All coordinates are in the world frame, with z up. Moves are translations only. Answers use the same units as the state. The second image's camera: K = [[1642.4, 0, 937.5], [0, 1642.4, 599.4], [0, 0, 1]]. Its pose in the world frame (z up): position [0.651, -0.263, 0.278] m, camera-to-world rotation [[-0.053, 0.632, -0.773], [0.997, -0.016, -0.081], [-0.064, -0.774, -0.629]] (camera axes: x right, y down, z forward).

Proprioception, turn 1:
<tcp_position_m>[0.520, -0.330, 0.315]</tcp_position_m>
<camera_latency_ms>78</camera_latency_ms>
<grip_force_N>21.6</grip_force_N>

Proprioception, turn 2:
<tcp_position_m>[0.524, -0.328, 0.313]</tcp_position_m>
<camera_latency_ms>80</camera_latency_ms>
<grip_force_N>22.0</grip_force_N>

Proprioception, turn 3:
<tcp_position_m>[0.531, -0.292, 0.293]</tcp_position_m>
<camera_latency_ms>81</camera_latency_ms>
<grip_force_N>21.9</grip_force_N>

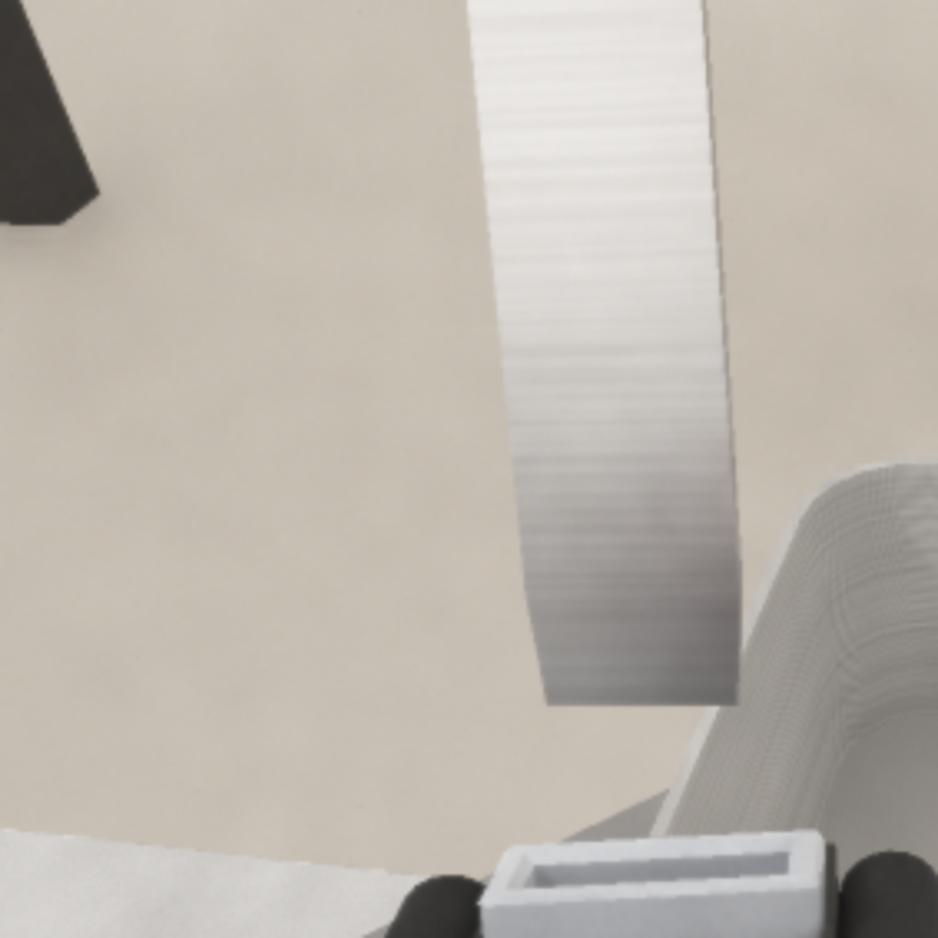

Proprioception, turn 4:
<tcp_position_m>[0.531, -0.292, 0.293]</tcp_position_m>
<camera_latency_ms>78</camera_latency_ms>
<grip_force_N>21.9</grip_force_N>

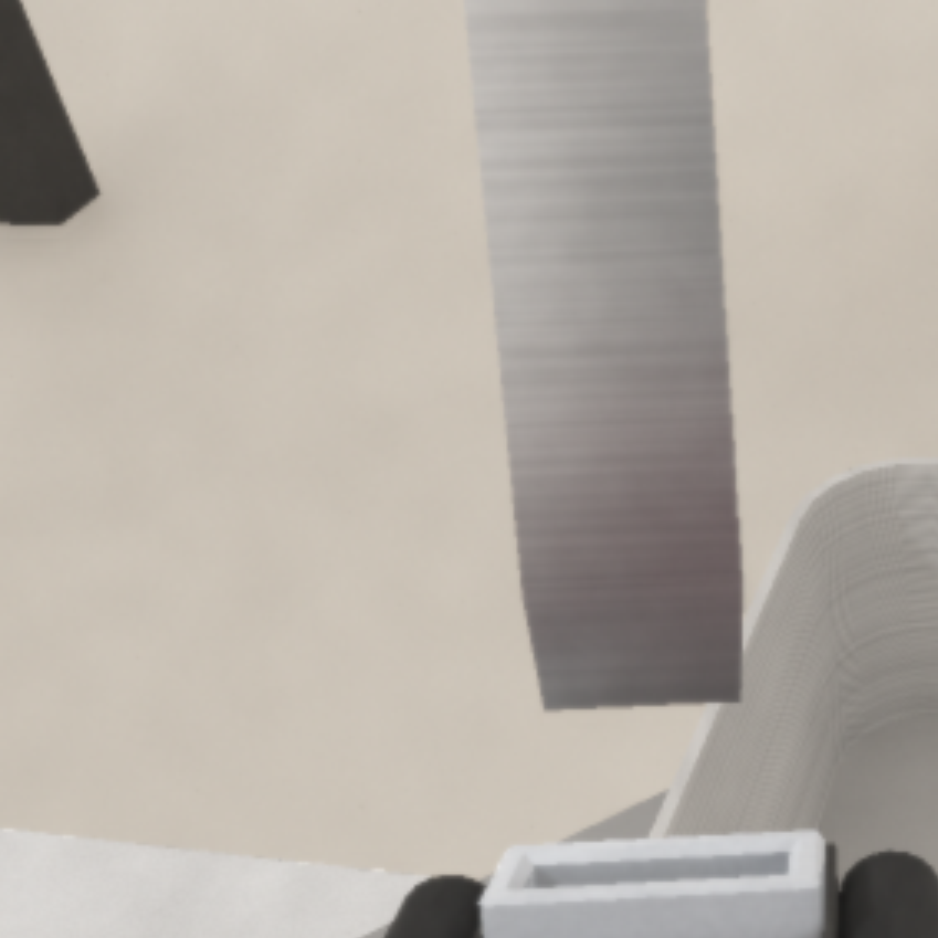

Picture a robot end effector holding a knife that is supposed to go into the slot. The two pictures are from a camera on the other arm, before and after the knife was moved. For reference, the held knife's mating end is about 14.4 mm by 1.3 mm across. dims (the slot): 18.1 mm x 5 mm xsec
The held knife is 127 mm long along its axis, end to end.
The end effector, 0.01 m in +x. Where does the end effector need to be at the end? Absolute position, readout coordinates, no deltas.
[0.541, -0.292, 0.293]

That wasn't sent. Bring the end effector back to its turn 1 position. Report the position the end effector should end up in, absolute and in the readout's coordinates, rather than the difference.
[0.520, -0.330, 0.315]

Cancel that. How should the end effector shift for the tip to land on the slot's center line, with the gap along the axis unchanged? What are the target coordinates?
[0.530, -0.292, 0.293]
